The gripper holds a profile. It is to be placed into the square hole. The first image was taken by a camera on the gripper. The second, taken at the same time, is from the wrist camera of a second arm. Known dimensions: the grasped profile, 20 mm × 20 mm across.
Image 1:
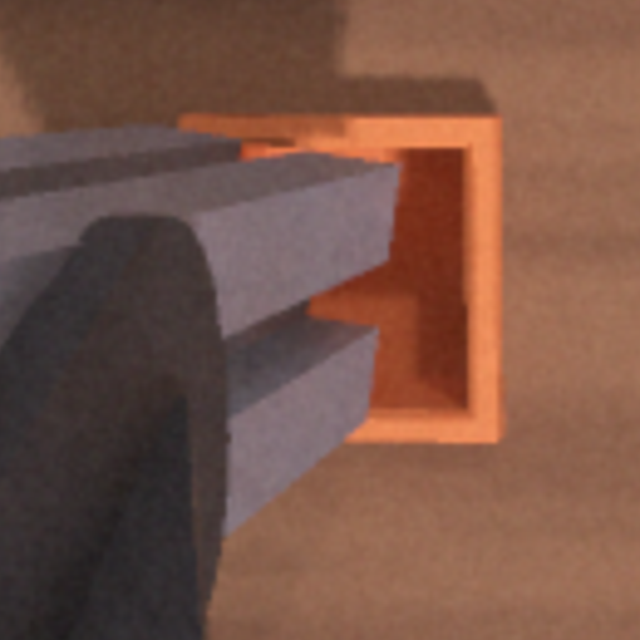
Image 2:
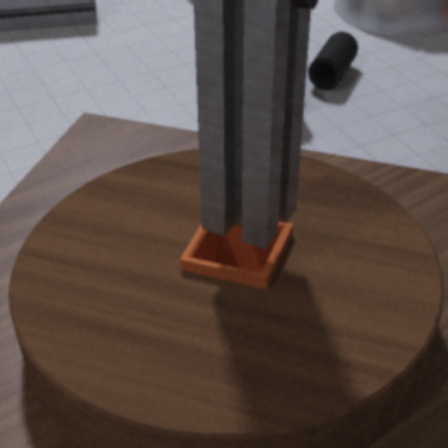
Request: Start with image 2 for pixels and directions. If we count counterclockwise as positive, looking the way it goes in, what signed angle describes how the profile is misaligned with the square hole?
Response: -8°
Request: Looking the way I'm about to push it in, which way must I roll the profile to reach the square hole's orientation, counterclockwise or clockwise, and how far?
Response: Counterclockwise, 8°.
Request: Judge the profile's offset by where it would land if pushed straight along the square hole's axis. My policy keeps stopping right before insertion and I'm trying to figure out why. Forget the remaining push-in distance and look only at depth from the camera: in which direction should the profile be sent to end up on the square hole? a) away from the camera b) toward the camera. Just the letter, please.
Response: a
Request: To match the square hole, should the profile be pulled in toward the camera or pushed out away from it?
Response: Pushed out
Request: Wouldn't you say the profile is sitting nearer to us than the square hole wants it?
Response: Yes
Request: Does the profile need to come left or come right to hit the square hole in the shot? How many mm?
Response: Left, 3 mm
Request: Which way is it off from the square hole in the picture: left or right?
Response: Right
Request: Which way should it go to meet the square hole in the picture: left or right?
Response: Left
